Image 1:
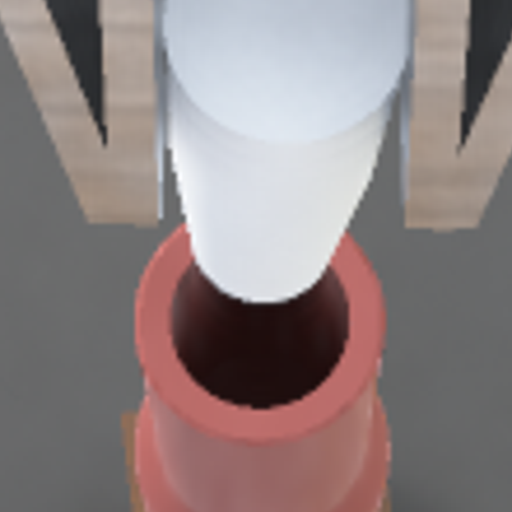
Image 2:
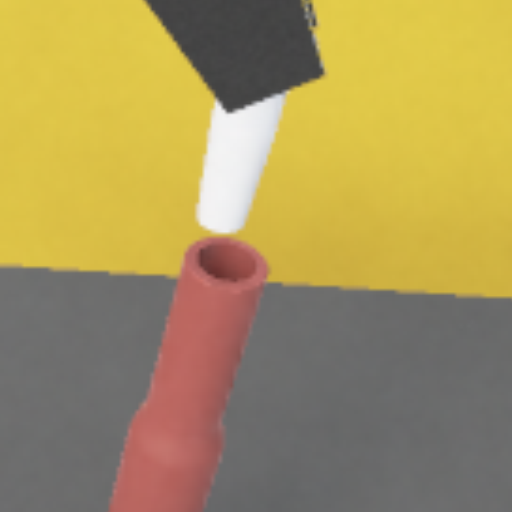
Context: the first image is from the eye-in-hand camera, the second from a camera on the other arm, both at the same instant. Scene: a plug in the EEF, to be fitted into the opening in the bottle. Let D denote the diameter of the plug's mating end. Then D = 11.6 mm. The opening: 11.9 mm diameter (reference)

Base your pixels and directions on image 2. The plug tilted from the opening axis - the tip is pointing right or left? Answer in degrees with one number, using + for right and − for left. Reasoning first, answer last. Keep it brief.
Tip at (220, 218)
20 mm back along its center line: (243, 127)
If it were straight, that would be at (245, 129)
The difference has a component of 2.6 px left
At about 5.61 px/mm, that's 2.6 / 5.61 = 0.5 mm
Its tail end leans asin(0.5 / 20) = 1° that way, so its tip points right
=> 1

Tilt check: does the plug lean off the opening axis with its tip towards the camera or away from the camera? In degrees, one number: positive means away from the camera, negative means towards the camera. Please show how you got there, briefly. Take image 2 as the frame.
If it were straight, the plug would be seen about 55° from end-on
It's seen about 56° from end-on
Its tail end leans 56 - 55 = 1° away from the camera, so its tip points towards the camera
=> -1

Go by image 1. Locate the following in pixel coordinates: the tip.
(263, 231)

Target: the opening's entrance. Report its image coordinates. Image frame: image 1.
(259, 319)

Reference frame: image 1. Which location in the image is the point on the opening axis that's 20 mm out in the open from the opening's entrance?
(258, 246)

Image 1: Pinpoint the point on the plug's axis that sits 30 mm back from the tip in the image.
(280, 84)

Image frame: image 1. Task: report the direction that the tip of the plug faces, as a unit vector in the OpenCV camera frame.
[-0.02, 0.35, 0.94]

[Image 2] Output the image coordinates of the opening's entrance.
(226, 261)

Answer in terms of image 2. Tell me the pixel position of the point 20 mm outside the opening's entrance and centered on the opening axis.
(251, 177)

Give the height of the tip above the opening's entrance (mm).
9.9 mm

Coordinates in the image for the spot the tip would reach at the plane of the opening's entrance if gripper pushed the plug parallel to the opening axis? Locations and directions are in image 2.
(209, 259)

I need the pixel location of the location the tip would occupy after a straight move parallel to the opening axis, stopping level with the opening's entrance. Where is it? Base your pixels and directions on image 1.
(263, 268)

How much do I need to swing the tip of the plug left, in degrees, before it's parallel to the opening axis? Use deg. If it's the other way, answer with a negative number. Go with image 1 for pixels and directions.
-2

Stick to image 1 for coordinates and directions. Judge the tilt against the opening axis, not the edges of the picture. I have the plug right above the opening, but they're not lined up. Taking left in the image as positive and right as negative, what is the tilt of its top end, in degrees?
-2°
